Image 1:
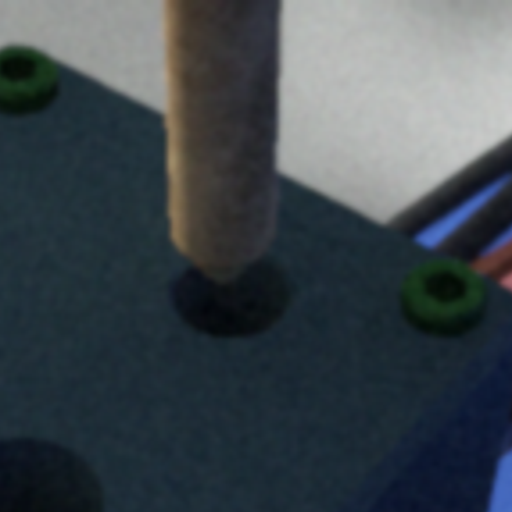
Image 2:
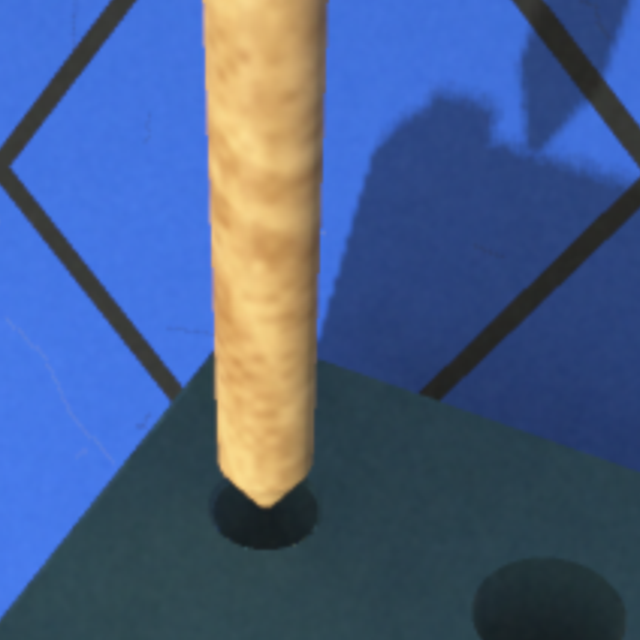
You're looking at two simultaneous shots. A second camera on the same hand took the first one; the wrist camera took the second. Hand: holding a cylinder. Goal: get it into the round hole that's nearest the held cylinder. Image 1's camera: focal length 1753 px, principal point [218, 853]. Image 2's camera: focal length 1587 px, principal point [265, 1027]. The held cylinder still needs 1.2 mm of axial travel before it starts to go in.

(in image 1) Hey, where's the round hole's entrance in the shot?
[231, 290]
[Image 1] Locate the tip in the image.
[224, 276]
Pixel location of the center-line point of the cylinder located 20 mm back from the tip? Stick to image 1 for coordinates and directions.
[222, 24]
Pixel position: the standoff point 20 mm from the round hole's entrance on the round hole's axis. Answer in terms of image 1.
[233, 43]
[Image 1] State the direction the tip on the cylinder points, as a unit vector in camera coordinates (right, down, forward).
[0.01, 0.47, 0.88]
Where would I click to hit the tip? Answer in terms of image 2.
[265, 500]
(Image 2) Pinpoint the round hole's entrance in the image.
[265, 507]
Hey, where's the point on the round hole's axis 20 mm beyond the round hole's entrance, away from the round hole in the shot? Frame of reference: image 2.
[265, 282]
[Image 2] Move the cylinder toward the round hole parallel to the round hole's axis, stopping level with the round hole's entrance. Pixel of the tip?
[265, 512]
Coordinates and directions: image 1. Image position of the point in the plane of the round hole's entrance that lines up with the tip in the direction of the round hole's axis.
[224, 289]
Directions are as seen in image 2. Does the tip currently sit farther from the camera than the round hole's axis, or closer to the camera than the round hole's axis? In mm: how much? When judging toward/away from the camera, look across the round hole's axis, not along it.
Closer, 0.5 mm
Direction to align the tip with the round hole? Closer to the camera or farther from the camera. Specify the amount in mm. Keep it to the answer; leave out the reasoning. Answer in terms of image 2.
Farther, 0.5 mm
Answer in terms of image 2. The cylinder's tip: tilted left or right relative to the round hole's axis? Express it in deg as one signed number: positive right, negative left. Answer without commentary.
0
